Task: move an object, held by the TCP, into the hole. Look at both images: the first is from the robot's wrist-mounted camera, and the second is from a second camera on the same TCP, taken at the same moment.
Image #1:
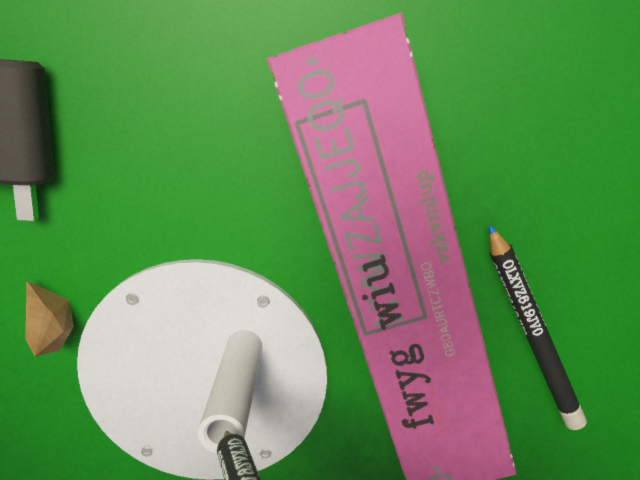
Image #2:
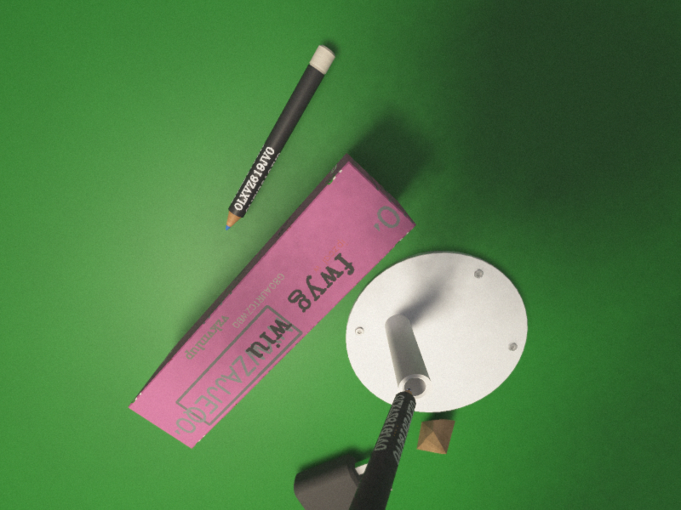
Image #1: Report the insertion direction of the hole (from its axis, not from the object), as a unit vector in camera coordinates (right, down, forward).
[0.00, -0.31, 0.95]
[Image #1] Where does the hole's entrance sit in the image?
[221, 434]
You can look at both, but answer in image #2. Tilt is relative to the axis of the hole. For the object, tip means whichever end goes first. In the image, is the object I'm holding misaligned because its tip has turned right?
Yes
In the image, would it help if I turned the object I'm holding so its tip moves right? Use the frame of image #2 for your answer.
No
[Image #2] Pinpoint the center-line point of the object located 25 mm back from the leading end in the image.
[398, 419]
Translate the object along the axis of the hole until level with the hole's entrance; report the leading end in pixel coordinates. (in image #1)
[227, 428]
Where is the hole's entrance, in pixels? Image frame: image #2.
[415, 388]
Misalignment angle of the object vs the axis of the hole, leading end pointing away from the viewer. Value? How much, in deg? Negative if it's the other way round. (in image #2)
15.1
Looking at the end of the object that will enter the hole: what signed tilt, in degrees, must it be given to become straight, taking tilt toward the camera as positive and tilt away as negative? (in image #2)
15.1°
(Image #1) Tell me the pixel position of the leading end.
[226, 432]
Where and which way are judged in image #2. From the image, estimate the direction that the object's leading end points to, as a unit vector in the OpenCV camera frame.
[0.33, -0.14, 0.93]
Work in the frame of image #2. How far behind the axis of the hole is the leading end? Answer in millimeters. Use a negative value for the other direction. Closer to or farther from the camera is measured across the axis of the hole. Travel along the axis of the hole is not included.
-1.5
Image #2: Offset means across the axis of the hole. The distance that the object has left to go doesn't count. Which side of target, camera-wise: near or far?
Near.
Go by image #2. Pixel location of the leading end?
[409, 389]
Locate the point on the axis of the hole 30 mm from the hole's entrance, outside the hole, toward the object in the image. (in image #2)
[430, 439]
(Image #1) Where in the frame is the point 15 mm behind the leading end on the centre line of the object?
[233, 454]
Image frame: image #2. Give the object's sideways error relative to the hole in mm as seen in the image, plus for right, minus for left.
-2.7 mm
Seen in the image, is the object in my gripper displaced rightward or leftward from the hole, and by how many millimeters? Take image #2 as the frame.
Leftward, 2.7 mm
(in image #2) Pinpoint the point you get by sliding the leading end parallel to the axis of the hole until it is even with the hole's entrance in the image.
[408, 387]
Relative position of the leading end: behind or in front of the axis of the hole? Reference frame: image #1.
In front
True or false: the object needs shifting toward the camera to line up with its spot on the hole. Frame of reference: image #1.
False
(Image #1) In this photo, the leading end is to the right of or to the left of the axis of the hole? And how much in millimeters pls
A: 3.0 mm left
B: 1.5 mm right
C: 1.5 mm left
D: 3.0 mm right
B
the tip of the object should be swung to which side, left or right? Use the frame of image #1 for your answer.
right
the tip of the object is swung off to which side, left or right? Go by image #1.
left
